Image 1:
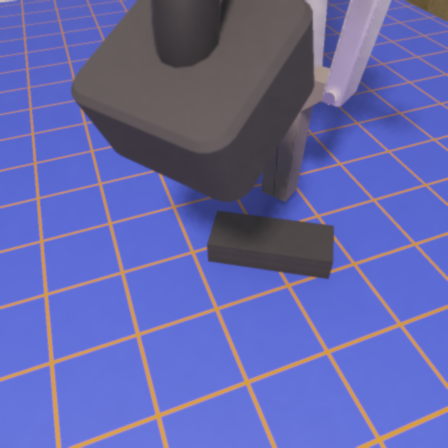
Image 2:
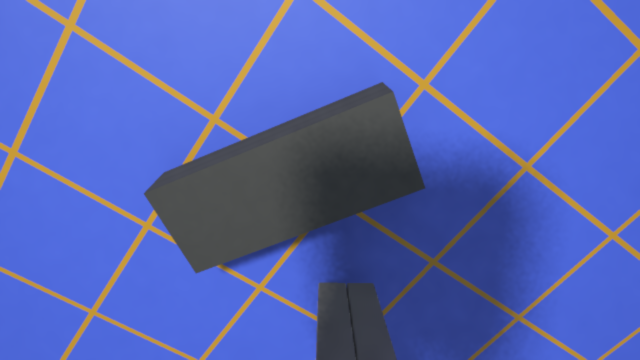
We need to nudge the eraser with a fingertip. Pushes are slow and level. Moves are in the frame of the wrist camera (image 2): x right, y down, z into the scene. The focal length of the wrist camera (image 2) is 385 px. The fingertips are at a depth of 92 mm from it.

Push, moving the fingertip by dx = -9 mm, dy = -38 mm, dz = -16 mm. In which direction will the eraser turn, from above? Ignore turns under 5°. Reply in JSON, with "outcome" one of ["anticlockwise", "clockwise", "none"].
{"outcome": "anticlockwise"}
